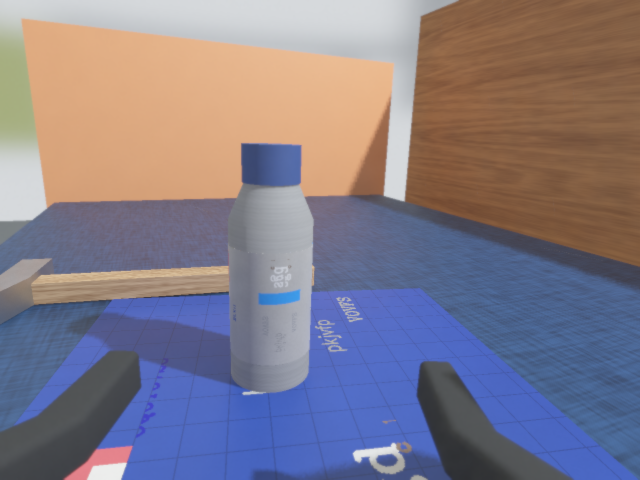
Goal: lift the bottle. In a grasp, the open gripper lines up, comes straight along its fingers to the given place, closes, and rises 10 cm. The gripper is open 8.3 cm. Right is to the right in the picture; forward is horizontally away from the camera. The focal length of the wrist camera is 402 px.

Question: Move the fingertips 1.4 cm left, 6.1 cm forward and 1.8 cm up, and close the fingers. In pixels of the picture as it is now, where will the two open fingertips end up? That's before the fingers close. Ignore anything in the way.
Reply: (165, 254) and (357, 261)

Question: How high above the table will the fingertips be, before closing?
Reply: 7.0 cm

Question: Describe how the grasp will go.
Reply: The fingers miss it, and close on air.

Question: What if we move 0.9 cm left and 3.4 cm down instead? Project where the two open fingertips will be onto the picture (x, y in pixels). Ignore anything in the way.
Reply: (121, 465) and (380, 473)

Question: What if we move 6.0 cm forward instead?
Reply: (198, 294) and (386, 301)

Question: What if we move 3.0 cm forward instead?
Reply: (175, 325) and (398, 333)

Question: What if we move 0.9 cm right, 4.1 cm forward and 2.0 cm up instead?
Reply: (205, 266) and (420, 274)
